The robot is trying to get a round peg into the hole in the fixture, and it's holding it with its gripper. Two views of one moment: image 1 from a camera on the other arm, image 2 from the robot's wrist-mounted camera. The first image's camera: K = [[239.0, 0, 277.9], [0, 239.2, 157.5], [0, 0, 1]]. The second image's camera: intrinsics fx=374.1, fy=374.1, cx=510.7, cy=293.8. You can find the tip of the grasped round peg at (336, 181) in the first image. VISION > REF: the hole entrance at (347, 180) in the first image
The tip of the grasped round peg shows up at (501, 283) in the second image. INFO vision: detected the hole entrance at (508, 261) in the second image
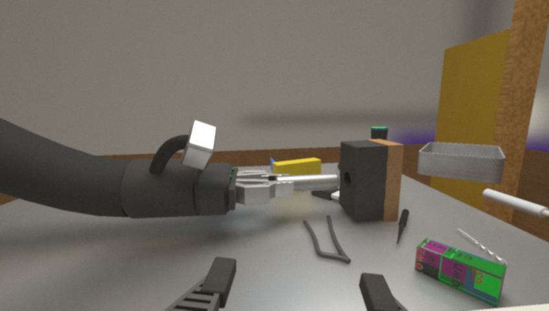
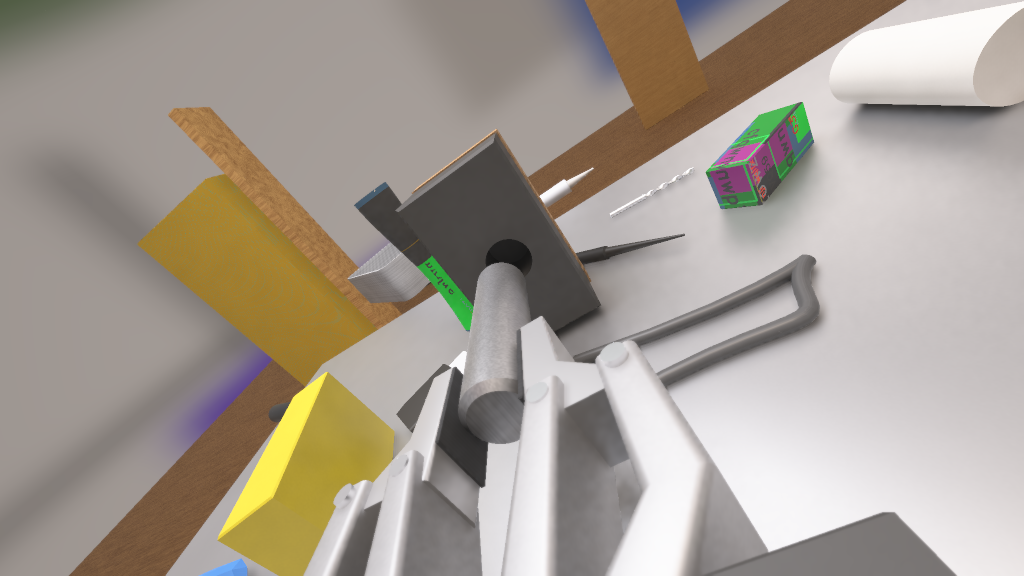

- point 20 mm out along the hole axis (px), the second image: (509, 280)
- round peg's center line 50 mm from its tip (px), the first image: (297, 183)
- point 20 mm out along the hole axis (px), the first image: (331, 181)
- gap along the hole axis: 11.6 mm
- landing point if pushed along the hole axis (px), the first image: (345, 180)
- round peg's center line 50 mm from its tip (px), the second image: (501, 350)
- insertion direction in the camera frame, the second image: [-0.02, -0.44, 0.90]
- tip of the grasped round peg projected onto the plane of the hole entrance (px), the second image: (501, 272)

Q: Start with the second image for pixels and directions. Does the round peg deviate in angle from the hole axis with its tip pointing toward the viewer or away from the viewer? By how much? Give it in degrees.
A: away, 1°

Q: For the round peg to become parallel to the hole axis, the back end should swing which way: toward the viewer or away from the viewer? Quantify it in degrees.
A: away, 1°

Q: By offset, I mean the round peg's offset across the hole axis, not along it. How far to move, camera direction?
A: 5.3 mm toward the camera.

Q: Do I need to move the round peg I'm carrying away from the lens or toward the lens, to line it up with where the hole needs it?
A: I need to move it toward the lens.

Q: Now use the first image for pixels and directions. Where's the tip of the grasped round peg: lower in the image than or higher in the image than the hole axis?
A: lower

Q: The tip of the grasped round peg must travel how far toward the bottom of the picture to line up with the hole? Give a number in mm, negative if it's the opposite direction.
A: -0.7
